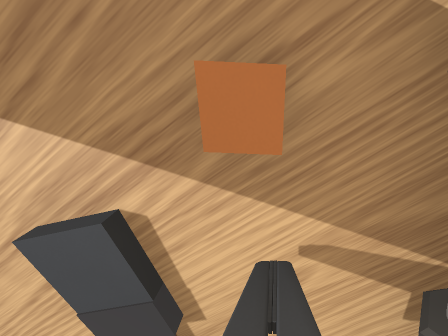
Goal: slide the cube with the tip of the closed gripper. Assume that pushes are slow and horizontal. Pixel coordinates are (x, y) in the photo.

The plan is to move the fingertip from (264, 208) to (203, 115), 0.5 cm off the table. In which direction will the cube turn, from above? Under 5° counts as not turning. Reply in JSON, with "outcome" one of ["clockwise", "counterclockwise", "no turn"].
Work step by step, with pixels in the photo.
In the photo, it goes mostly up.
The center of mass is at (246, 107).
The push's line passes left of the center of mass.
Pushing up, left of the center of mass, turns it clockwise.
Answer: {"outcome": "clockwise"}
